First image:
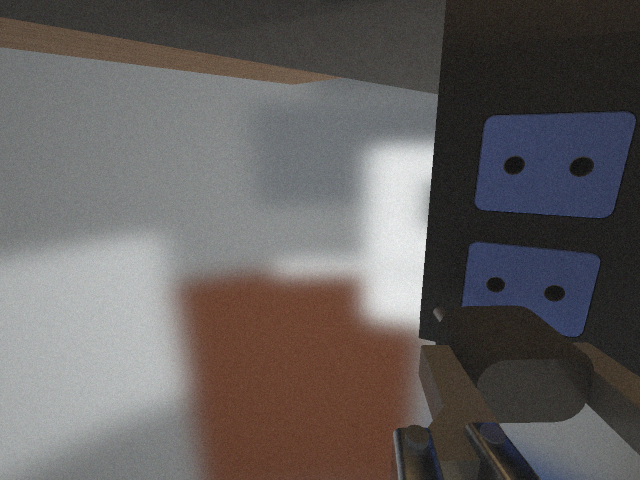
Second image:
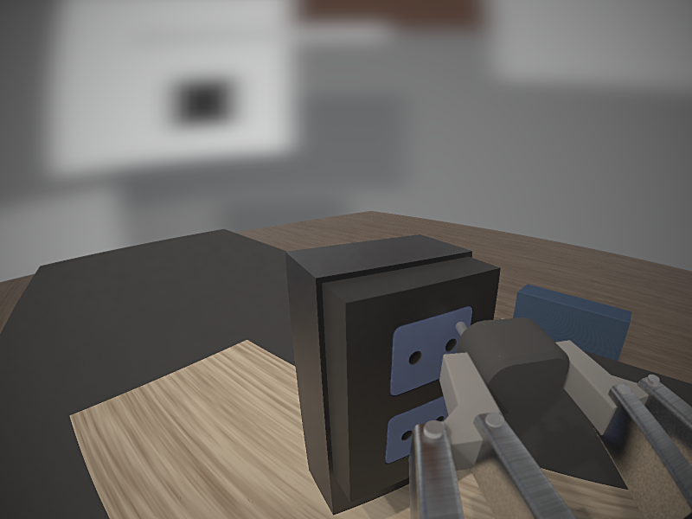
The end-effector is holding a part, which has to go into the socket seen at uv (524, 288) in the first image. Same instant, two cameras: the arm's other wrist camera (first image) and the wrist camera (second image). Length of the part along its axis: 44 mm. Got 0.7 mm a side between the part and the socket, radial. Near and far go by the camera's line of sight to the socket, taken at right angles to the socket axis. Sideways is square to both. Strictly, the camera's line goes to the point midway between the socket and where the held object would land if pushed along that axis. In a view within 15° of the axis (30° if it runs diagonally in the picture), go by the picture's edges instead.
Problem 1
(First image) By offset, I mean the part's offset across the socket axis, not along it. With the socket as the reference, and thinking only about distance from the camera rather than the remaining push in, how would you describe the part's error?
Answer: Further from the camera than the target
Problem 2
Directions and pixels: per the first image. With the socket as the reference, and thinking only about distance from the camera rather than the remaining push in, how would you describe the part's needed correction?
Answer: Closer to the camera
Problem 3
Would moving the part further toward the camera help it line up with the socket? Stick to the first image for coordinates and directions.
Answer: Yes
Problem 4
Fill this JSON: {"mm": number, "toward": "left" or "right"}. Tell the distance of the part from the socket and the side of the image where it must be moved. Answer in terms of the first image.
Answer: {"mm": 21.2, "toward": "right"}
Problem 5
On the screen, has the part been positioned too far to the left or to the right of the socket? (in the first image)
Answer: It has been positioned too far to the left.
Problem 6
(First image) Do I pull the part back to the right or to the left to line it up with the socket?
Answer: right
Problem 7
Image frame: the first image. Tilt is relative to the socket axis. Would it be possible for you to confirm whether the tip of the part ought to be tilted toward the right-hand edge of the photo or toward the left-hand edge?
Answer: It ought to be tilted toward the right-hand edge.
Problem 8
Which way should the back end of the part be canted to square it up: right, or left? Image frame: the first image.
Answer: It should be canted left.
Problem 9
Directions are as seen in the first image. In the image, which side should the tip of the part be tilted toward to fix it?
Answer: Right
